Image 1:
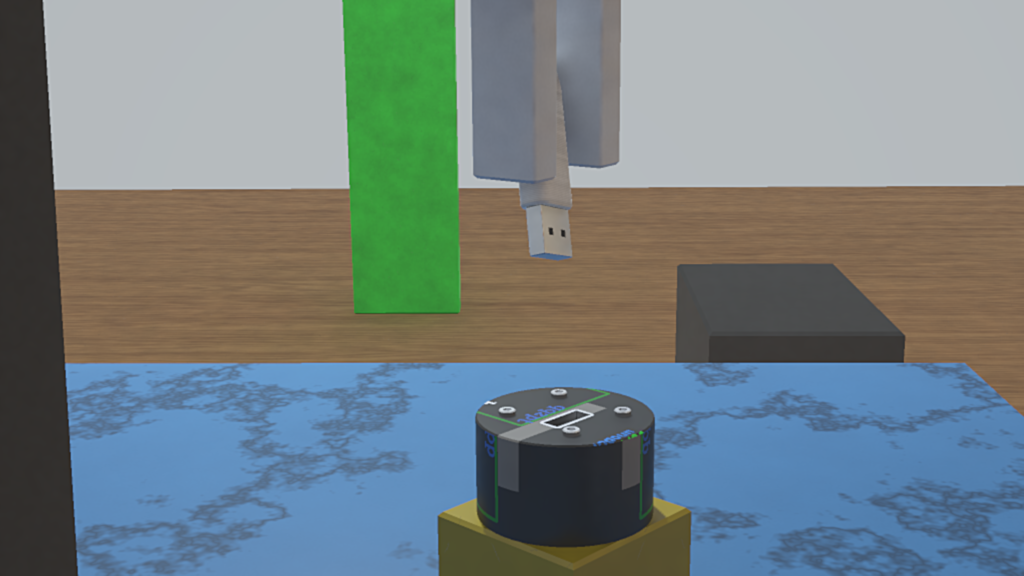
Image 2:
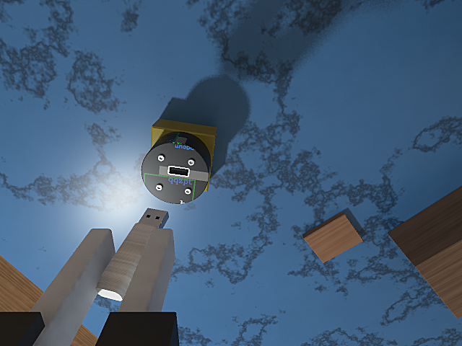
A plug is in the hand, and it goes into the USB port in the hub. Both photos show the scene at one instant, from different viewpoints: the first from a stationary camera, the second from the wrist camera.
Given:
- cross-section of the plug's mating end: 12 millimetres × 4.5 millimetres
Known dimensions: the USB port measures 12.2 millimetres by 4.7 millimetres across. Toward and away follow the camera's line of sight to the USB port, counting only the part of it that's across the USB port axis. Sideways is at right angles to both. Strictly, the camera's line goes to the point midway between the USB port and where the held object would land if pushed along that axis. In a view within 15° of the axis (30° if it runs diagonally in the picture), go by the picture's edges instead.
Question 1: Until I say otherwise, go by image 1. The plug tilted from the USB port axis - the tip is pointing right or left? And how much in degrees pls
5.3° right
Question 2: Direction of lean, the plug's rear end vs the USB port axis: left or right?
Left
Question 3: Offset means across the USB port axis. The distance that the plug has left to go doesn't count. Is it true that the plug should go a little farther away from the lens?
No
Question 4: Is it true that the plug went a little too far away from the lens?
Yes
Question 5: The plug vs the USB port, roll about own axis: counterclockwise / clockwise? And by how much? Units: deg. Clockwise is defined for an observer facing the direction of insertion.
8.8° counterclockwise
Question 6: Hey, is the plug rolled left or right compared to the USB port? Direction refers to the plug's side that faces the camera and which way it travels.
Right
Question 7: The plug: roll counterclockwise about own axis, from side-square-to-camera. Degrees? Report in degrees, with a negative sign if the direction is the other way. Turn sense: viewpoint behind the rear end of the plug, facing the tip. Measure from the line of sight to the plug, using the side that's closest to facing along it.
-33.4
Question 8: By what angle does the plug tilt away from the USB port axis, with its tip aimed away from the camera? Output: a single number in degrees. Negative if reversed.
-21.3
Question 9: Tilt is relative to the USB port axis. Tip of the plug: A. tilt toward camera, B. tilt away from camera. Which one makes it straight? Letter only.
B
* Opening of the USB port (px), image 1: (567, 418)
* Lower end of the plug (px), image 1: (551, 257)
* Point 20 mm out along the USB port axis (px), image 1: (567, 338)
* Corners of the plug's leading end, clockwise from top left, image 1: (529, 256), (545, 253), (573, 257), (557, 260)
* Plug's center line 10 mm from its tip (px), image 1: (547, 216)
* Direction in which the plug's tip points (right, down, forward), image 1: [0.09, 0.99, -0.14]
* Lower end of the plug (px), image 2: (158, 212)
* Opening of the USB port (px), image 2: (178, 171)
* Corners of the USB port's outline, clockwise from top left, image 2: (169, 166), (188, 169), (187, 176), (168, 173)
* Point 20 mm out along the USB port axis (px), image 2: (173, 184)
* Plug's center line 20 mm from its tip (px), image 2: (140, 241)
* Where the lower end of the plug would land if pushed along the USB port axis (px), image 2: (171, 182)
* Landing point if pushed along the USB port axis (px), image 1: (551, 406)
